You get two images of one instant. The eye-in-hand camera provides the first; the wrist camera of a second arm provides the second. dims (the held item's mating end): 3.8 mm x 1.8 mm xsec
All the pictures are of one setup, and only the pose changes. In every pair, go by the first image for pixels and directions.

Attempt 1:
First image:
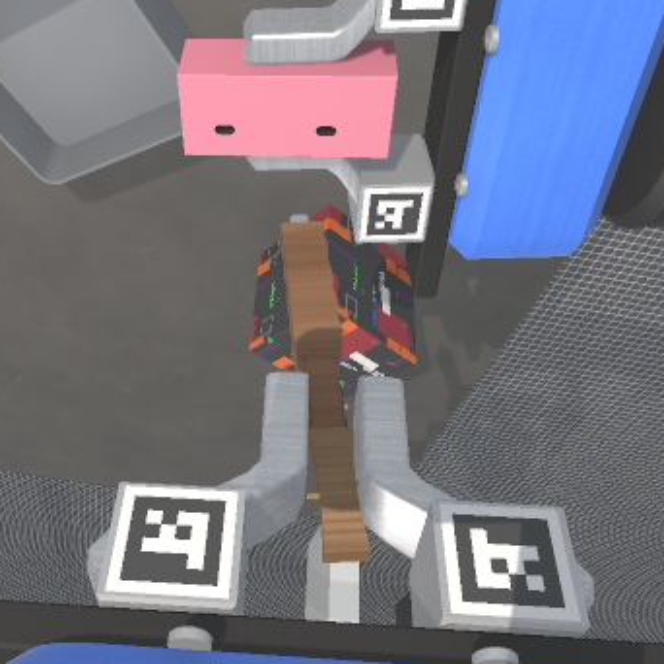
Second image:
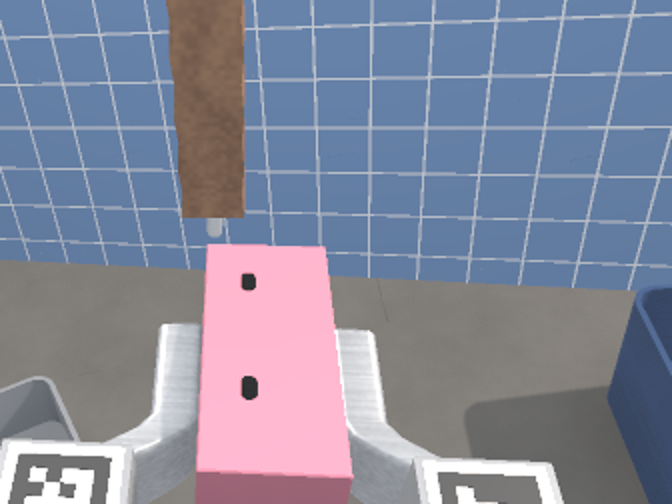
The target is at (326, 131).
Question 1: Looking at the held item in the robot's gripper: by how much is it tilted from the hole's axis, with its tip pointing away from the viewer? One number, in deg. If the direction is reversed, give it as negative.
-3

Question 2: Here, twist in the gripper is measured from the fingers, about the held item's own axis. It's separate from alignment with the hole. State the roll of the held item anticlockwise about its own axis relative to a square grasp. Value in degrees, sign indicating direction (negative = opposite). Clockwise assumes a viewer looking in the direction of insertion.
1

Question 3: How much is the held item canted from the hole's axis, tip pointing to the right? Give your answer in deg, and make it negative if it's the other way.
-7

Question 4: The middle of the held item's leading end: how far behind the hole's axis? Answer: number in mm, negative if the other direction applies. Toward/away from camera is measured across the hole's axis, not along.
5.1

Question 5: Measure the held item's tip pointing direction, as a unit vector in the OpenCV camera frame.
[-0.05, -0.77, 0.64]

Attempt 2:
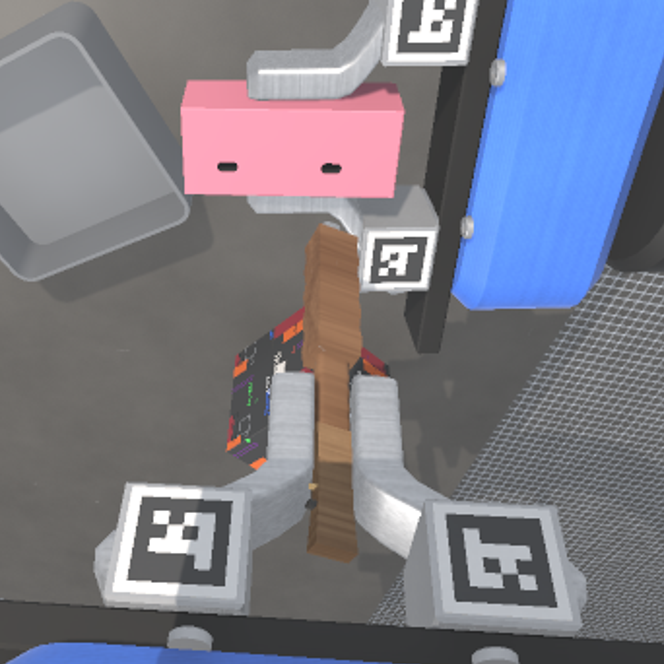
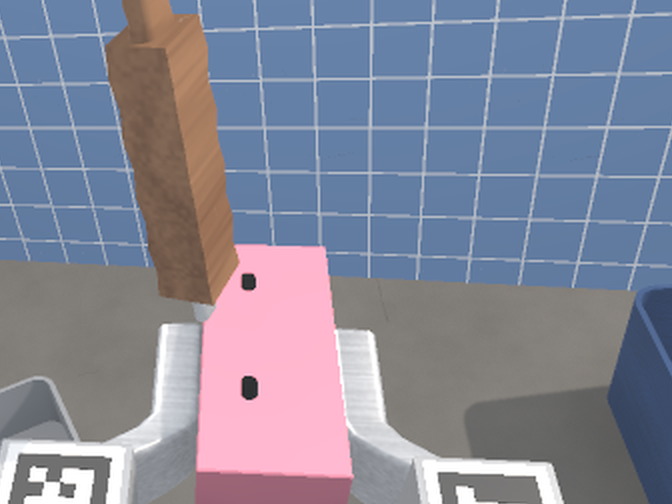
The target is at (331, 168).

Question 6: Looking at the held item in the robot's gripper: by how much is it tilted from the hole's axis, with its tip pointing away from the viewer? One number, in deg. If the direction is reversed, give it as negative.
-9

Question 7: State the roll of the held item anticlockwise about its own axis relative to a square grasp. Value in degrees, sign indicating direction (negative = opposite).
-22

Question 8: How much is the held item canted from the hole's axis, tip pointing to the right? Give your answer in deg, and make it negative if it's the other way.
3

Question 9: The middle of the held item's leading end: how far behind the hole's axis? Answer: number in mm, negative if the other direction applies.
5.9

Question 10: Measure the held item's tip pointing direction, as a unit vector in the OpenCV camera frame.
[0.07, -0.74, 0.67]

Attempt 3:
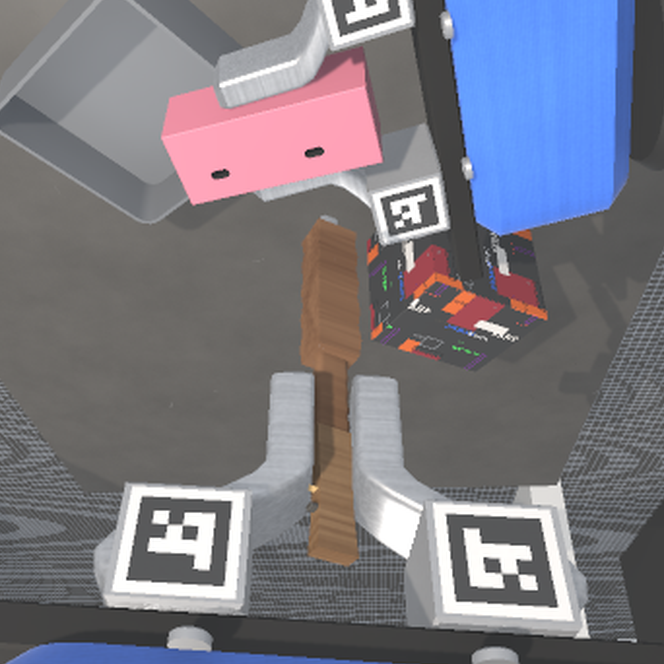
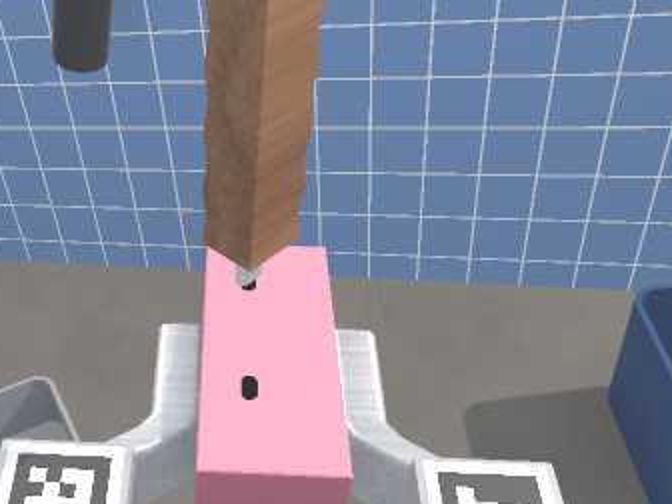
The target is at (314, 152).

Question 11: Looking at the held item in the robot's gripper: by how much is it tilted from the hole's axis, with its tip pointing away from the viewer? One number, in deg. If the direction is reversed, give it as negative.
0

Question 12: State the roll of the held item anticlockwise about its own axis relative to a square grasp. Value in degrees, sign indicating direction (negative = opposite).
-24

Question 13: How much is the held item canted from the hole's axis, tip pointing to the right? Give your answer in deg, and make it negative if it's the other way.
0

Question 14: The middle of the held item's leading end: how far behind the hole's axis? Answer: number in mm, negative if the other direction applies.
0.5

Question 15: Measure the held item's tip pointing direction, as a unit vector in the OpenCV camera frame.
[0.06, -0.76, 0.65]

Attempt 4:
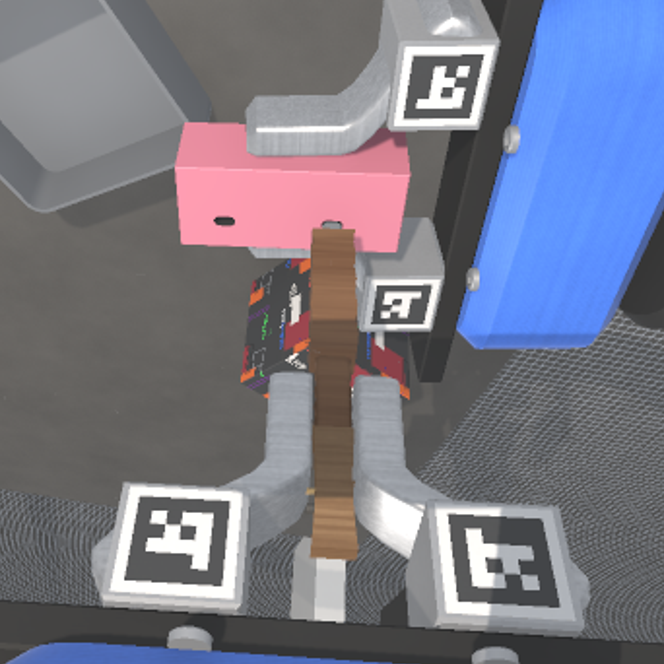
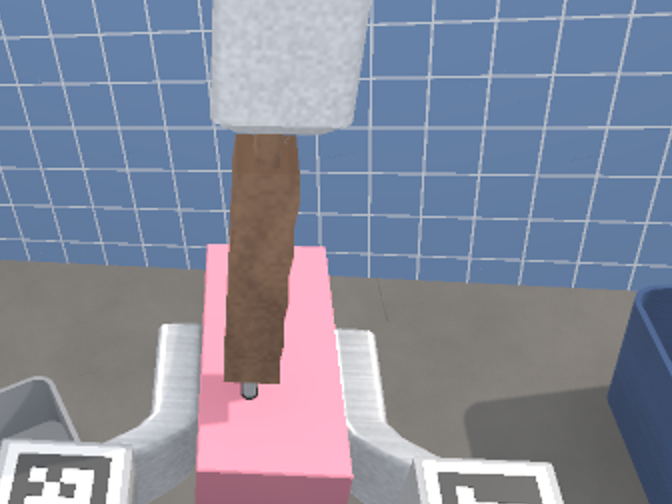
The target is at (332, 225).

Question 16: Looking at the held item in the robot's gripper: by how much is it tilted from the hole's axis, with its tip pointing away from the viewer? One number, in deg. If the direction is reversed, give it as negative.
0

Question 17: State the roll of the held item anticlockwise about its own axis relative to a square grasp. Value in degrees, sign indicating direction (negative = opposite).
0

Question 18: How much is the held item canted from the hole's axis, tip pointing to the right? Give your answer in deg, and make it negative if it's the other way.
0

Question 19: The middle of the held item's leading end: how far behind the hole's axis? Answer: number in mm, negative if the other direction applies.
0.0

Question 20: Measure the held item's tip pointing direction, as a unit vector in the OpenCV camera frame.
[0.07, -0.74, 0.67]

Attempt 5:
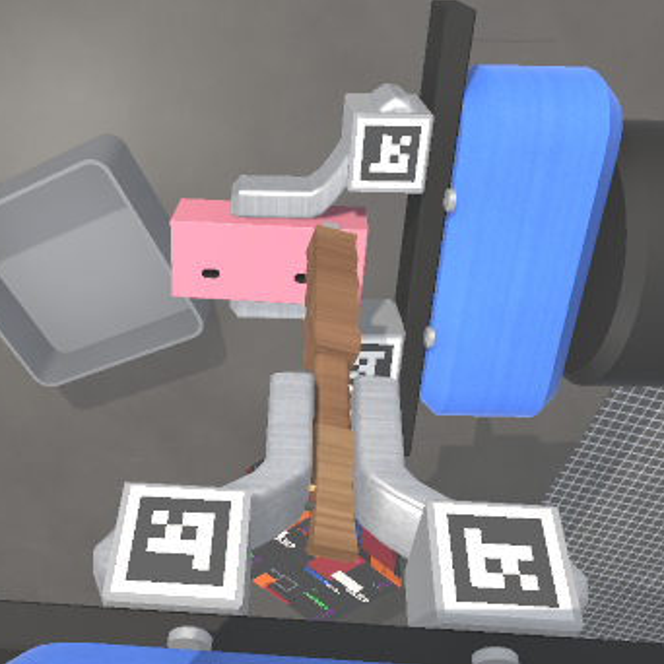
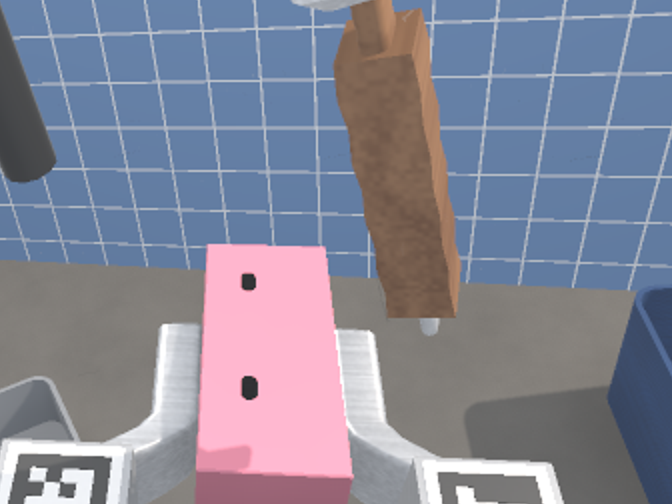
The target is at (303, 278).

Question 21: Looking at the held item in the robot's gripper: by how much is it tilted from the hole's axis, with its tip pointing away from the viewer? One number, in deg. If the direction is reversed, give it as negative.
-18

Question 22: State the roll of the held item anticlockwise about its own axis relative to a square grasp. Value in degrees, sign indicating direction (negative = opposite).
-14

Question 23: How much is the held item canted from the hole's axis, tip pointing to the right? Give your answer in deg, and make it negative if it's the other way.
-1

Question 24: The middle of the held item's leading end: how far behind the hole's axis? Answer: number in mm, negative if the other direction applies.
-19.6

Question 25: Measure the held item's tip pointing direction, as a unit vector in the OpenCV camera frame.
[0.07, -0.74, 0.67]

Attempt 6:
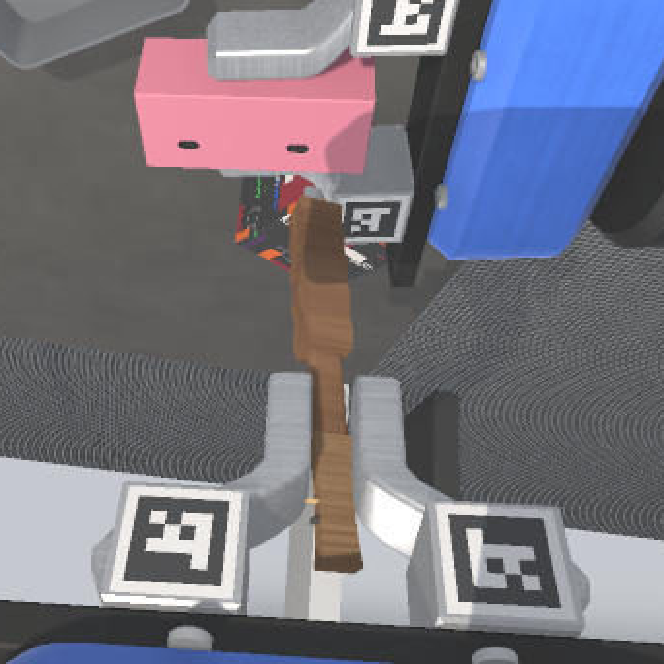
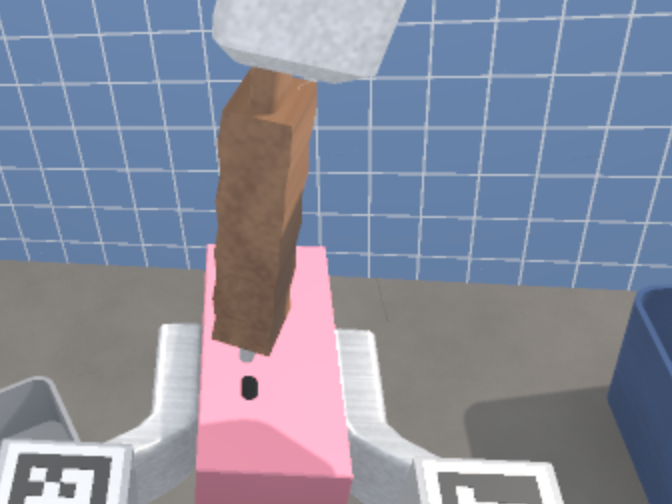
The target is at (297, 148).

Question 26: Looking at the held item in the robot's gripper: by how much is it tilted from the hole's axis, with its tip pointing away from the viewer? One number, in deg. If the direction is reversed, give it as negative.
0

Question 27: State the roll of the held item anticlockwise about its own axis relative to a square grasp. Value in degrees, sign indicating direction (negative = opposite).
-20

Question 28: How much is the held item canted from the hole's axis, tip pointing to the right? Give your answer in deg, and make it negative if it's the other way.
-4

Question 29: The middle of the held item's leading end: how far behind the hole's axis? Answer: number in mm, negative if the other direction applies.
0.6

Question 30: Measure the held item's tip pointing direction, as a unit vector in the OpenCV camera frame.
[-0.01, -0.86, 0.51]
